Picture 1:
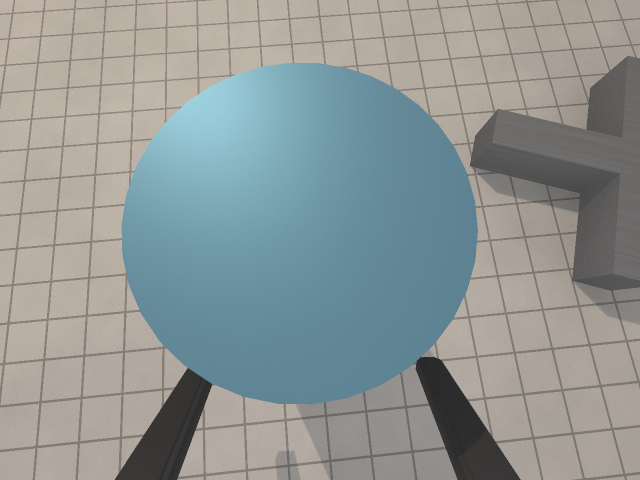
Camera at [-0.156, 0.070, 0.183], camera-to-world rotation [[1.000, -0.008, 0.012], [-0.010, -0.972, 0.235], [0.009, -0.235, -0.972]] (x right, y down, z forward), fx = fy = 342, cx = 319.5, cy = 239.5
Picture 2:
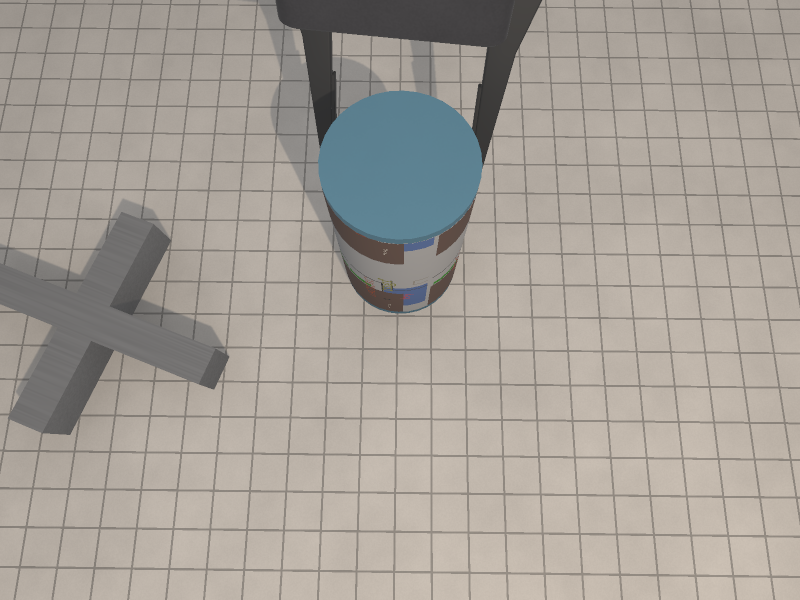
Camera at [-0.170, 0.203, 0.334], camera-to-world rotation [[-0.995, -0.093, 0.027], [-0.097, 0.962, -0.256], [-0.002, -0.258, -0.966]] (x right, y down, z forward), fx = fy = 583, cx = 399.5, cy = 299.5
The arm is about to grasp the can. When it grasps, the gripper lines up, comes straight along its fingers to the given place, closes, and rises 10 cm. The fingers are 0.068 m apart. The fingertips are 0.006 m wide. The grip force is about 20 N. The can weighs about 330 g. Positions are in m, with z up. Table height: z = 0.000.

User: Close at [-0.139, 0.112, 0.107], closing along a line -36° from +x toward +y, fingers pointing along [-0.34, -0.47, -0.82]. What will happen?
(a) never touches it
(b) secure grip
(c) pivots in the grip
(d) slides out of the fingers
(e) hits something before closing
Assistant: d
